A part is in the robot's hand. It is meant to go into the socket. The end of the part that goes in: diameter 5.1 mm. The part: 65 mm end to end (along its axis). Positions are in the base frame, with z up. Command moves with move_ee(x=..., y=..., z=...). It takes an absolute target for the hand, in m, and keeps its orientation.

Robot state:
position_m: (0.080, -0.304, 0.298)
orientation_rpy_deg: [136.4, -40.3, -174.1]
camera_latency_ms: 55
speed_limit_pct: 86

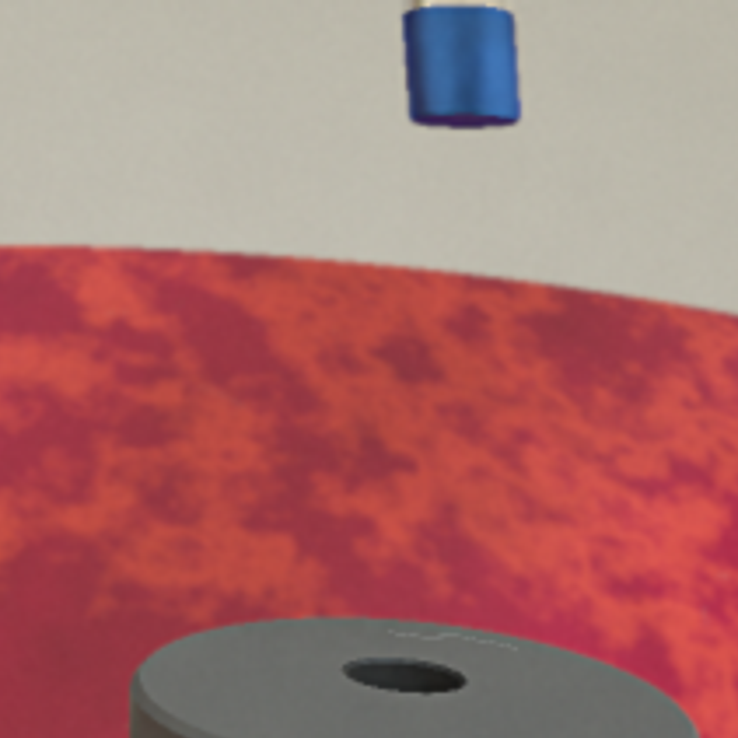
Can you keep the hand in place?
move_ee(x=0.080, y=-0.304, z=0.298)
